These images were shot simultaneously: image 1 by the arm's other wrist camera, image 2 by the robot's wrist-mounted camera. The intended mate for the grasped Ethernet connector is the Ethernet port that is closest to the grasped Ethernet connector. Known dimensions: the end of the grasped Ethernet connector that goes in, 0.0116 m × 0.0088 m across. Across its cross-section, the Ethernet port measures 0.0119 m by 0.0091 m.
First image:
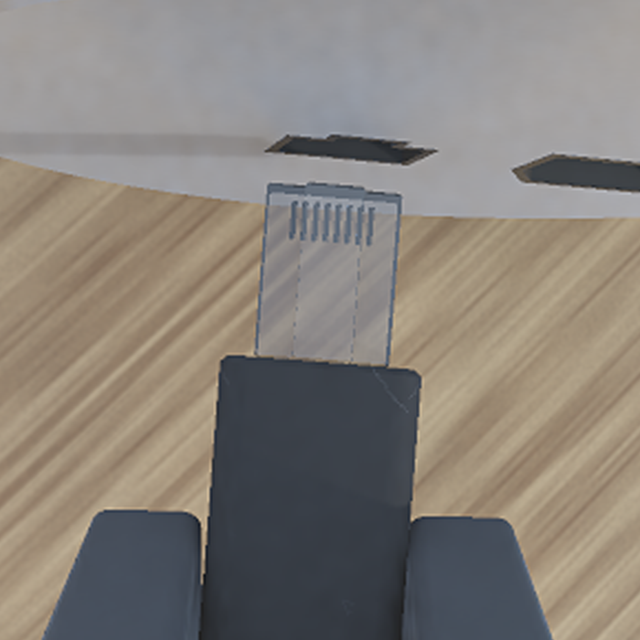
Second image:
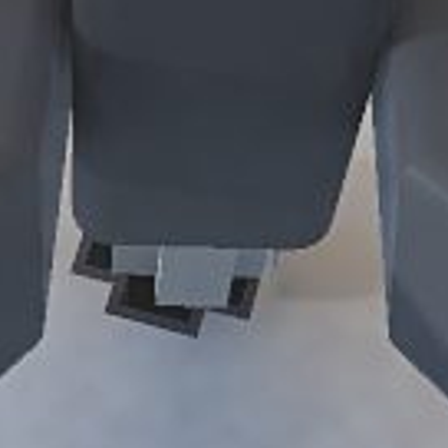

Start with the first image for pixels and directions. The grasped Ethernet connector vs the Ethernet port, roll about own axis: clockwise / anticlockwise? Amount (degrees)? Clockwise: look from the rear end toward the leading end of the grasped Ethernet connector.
Anticlockwise, 14°
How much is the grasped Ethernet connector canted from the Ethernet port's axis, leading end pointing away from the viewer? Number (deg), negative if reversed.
0
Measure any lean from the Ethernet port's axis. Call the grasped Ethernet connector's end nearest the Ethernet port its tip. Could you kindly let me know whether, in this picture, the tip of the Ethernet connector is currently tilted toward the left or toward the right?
The tip is tilted toward the right.
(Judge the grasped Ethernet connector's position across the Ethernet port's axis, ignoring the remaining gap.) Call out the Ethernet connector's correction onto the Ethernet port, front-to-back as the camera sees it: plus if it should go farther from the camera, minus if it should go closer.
+0.7 mm
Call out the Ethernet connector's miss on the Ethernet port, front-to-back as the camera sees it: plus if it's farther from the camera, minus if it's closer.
-0.7 mm
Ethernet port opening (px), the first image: [350, 150]
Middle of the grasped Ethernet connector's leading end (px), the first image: [334, 193]
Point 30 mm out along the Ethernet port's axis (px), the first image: [337, 489]
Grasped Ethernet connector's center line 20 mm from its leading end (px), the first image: [317, 420]
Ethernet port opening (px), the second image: [175, 241]
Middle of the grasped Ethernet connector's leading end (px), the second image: [193, 233]
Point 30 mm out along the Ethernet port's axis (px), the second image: [177, 76]
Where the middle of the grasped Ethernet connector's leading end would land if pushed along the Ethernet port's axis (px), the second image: [192, 251]
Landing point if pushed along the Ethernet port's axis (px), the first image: [336, 148]
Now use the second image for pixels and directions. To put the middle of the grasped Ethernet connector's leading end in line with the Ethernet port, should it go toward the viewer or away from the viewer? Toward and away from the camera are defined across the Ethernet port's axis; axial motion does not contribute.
Away
